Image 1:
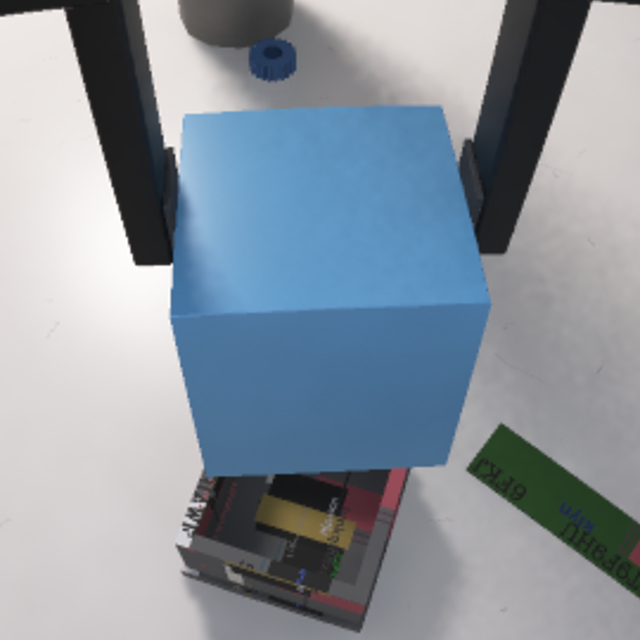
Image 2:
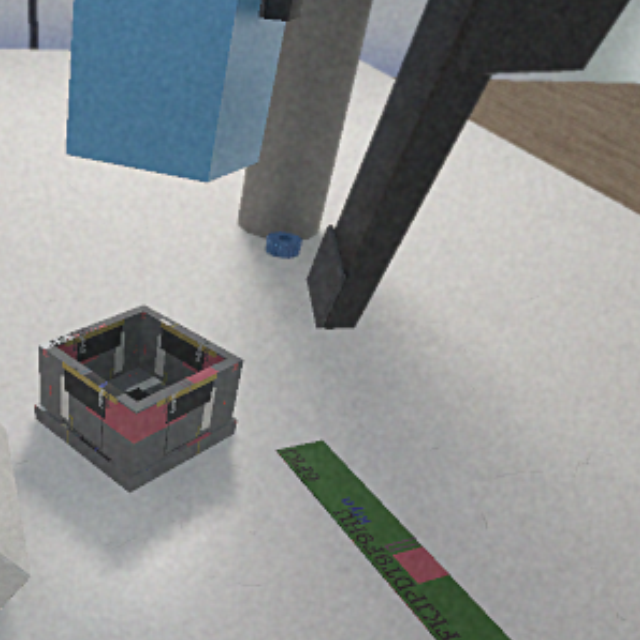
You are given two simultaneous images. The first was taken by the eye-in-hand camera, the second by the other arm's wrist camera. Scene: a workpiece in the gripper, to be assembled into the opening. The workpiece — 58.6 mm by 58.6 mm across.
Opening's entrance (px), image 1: x=300, y=484
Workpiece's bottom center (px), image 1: x=319, y=372
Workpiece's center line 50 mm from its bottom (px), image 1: x=321, y=241
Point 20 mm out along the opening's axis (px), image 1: x=300, y=464
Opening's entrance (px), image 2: x=140, y=352
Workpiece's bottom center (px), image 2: x=165, y=159
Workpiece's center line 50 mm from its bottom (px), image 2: x=184, y=11
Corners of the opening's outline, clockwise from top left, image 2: x=54, y=345, x=143, y=311, x=227, y=358, x=137, y=401
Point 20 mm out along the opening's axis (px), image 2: x=143, y=315
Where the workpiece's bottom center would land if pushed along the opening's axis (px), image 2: x=147, y=356
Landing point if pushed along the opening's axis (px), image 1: x=313, y=487
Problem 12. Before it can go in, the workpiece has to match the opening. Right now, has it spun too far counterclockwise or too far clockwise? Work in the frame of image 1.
counterclockwise
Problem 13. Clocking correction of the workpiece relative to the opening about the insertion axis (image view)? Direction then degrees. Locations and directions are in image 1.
CW 20.8 deg
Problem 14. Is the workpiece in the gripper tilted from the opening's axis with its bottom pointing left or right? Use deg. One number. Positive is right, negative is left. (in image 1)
1.2
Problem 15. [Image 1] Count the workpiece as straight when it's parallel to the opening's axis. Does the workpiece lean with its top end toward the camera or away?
away
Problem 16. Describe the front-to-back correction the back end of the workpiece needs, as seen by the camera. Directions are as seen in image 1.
Leaning toward the camera
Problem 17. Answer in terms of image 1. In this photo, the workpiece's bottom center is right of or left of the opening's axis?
Right
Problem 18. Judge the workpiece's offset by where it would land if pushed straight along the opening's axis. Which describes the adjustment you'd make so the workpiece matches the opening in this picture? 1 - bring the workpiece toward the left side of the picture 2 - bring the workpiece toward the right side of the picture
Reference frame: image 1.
1
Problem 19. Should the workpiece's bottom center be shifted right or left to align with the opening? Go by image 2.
Left
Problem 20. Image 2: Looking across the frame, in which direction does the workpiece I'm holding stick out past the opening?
To the right.
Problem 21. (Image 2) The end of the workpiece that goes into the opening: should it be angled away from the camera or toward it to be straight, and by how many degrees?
Away from the camera, 6.9°
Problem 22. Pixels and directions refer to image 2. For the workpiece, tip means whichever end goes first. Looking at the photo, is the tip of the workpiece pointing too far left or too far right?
It's pointing too far left.
